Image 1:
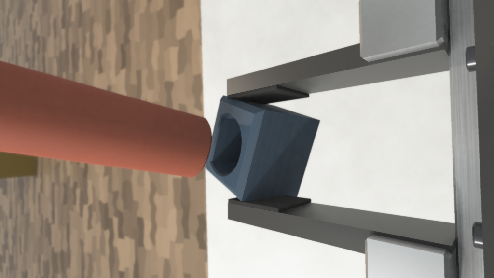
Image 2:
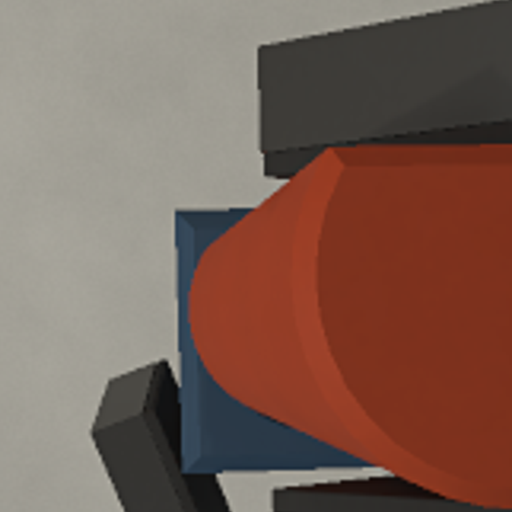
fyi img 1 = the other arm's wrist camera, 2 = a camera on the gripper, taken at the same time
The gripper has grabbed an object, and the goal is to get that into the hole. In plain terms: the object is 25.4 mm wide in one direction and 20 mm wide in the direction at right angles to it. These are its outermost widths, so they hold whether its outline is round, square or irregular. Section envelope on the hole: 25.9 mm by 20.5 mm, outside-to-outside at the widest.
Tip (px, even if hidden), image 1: x=198, y=147
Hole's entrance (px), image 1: x=223, y=144
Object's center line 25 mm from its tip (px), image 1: x=136, y=134
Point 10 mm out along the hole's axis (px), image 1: x=202, y=143
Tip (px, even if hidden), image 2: x=297, y=308
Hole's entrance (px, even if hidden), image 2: x=318, y=319
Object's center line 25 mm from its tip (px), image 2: x=323, y=304
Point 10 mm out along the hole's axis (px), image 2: x=319, y=325
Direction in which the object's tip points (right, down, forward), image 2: [-0.15, 0.05, 0.99]
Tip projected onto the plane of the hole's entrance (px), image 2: x=297, y=303
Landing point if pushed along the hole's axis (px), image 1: x=220, y=148

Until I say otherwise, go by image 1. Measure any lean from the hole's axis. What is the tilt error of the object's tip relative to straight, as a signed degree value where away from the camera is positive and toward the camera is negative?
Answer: -2°

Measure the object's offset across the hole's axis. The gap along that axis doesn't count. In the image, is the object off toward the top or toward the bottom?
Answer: Bottom

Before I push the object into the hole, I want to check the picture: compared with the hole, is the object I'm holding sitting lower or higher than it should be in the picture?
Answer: lower

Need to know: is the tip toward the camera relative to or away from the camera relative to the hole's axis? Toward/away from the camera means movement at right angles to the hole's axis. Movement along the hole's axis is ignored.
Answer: Away

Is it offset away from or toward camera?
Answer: Away

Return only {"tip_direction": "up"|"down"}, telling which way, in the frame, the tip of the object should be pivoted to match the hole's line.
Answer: {"tip_direction": "up"}

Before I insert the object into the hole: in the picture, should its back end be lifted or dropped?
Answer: Dropped
